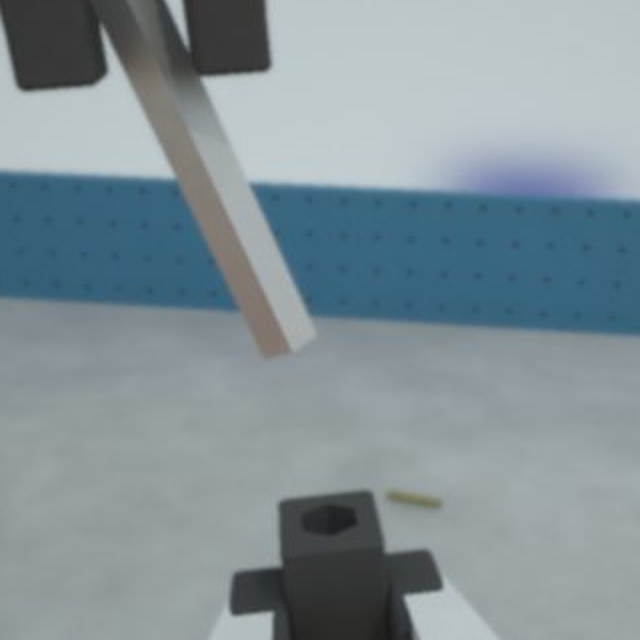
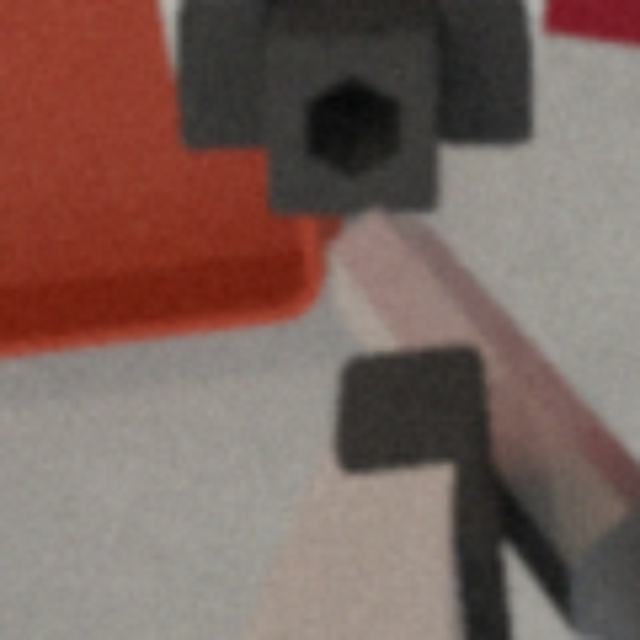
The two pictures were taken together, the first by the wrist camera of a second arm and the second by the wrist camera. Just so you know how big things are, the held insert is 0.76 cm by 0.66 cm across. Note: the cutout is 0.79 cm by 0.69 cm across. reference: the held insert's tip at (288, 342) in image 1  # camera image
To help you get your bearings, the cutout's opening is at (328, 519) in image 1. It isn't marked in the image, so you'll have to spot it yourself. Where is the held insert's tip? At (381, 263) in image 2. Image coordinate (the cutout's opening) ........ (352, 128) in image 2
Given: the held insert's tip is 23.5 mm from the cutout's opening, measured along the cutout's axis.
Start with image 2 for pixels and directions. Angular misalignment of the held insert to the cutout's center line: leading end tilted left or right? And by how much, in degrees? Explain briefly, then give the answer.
Leading end at (381, 263)
30 mm back along its center line: (549, 473)
If it were straight, that would be at (368, 489)
The difference has a component of 181.0 px right
At about 19.61 px/mm, that's 181.0 / 19.61 = 9.2 mm
Its rear end leans asin(9.2 / 30) = 18° that way, so its leading end points left
Answer: Left, 18°
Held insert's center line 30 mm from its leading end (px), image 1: (168, 85)
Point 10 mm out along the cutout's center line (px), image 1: (321, 448)
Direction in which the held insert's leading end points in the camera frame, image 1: [0.37, 0.84, 0.41]
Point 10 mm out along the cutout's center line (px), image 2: (347, 175)
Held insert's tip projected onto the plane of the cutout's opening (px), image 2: (388, 140)
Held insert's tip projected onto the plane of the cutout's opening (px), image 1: (308, 517)
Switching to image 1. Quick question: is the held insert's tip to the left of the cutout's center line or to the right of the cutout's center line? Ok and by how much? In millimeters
Left, 2.6 mm
